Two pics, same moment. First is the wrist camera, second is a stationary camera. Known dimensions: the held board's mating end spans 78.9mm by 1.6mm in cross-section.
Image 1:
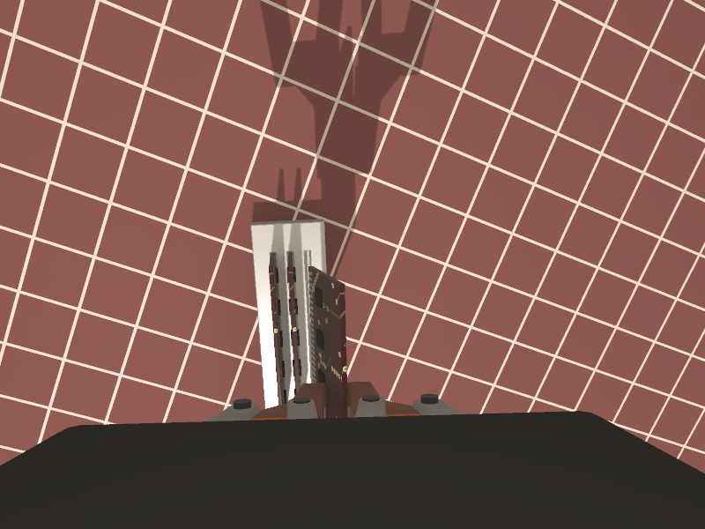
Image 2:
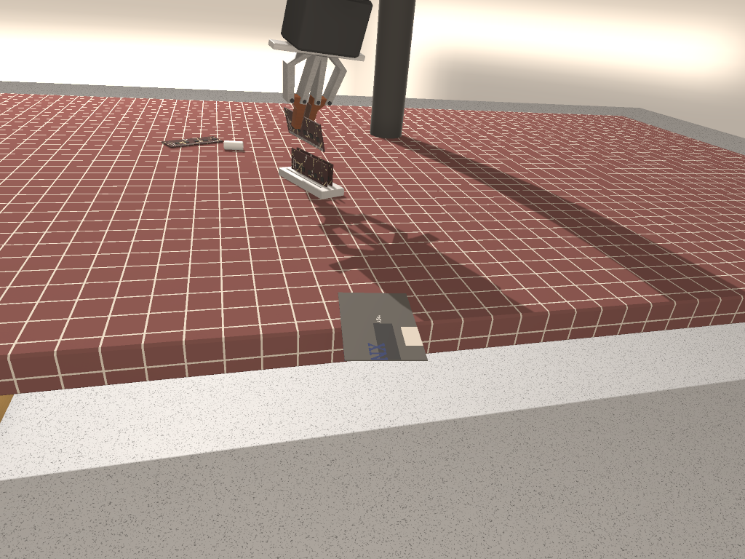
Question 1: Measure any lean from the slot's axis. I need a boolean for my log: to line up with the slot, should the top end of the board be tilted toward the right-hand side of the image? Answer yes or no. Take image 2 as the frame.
yes

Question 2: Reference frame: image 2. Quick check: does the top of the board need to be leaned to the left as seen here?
No.

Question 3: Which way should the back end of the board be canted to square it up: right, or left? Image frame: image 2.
It should be canted right.

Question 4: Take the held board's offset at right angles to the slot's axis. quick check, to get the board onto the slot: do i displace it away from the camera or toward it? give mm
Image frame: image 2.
away from the camera, 2 mm

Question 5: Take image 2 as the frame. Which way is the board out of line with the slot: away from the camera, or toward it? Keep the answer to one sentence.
It is out of line toward the camera.

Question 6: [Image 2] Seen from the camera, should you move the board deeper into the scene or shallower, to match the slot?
Deeper

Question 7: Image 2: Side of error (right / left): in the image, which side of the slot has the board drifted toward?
Right

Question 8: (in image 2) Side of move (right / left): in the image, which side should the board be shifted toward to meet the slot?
Left

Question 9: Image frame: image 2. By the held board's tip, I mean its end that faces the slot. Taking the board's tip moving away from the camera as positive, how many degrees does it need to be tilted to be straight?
-9°

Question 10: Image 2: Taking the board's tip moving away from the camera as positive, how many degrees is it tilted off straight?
9°

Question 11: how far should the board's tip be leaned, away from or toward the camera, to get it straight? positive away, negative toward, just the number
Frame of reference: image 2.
-9°
